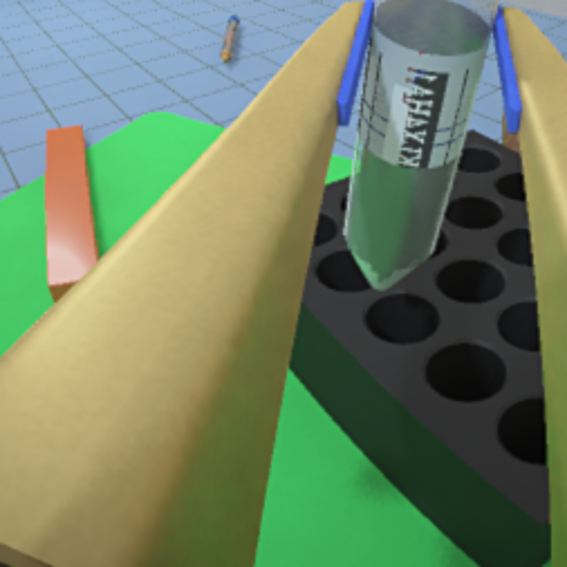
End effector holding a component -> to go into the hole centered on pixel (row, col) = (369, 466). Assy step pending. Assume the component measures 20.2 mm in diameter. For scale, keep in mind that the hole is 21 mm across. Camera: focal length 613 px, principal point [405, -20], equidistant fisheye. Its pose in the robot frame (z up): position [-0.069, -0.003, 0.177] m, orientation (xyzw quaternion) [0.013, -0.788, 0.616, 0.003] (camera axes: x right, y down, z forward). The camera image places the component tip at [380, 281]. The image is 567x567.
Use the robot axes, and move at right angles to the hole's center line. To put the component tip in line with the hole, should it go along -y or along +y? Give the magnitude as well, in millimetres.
+y, 6 mm
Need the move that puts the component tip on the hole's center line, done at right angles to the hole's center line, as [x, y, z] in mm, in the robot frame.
[-22.3, 5.6, 0.0]
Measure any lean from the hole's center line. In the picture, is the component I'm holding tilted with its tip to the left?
Yes
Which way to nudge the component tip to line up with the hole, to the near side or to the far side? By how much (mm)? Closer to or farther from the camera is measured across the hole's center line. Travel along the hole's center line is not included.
Near side, 5 mm
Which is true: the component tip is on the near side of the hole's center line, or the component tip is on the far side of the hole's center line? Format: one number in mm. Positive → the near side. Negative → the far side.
-5
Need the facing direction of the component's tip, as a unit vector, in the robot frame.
[0.13, -0.19, -0.97]
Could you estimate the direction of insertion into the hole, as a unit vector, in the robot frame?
[0.00, 0.00, -1.00]
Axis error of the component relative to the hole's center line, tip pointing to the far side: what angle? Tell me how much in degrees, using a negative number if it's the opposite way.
11
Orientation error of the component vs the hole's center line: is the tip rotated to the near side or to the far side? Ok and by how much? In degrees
Far side, 11 degrees
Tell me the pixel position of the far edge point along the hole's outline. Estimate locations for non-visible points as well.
[466, 340]
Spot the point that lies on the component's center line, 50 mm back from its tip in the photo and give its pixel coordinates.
[412, 123]
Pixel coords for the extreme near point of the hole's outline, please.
[467, 399]
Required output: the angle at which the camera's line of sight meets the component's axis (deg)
37 degrees
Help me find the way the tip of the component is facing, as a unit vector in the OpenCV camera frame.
[-0.15, 0.90, 0.42]
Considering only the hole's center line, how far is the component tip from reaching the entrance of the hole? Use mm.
27 mm
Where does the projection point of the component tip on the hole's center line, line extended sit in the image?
[475, 298]
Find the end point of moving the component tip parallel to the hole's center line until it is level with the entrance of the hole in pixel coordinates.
[380, 352]
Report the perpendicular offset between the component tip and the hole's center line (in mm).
23 mm
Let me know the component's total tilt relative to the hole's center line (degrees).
13 degrees
